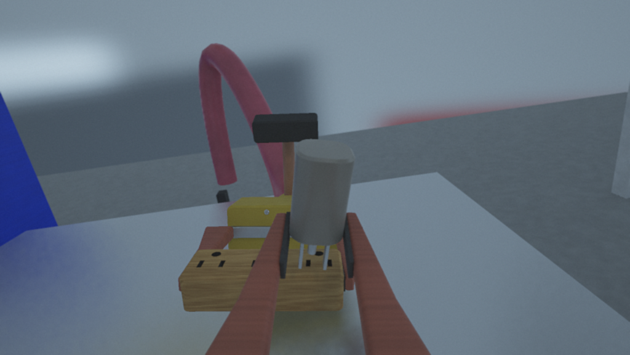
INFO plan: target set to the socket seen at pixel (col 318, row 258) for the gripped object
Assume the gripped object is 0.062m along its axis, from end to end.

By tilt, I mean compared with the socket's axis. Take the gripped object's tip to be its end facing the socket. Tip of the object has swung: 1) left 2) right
1

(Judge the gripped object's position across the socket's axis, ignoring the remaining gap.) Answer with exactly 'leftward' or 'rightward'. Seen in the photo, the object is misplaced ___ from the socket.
leftward

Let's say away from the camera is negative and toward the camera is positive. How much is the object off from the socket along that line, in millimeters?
+22.4 mm

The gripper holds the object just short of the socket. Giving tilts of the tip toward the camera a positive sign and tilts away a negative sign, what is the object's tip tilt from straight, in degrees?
-6°

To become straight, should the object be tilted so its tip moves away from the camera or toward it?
It should be tilted so its tip moves toward the camera.
